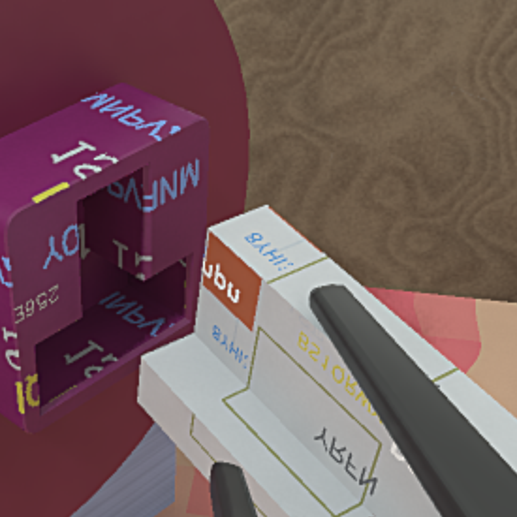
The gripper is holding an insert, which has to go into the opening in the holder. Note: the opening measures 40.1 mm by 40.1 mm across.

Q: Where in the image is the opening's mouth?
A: (116, 280)
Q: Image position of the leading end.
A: (221, 292)
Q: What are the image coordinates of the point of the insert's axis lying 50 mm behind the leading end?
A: (407, 470)
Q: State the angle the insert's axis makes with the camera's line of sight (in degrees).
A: 56 deg
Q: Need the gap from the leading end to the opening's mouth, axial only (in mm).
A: 16.3 mm
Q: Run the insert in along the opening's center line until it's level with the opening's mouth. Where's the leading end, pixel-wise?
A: (158, 257)
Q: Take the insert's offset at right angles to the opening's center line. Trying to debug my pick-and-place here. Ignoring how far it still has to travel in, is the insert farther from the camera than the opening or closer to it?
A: Farther
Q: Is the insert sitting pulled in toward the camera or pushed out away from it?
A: Pushed out away from the camera, 8.2 mm.
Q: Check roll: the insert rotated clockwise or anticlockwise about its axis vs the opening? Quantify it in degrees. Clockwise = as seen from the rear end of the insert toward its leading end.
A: anticlockwise, 1 deg
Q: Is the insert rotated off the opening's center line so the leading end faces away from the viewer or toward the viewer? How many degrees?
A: away, 2 deg
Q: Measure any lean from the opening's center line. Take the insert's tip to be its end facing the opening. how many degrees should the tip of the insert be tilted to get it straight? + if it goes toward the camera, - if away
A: +2°
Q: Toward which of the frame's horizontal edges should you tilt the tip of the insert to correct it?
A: Toward the bottom edge
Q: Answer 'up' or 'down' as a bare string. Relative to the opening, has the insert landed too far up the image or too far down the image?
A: up
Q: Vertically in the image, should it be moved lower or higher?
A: Lower
